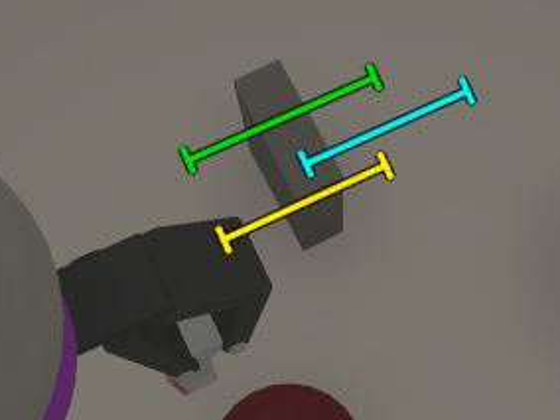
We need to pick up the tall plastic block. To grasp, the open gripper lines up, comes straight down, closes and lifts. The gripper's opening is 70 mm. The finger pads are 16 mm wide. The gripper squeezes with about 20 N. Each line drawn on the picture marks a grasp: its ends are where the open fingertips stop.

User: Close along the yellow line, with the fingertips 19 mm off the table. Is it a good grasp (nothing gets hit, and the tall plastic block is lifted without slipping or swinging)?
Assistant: Yes
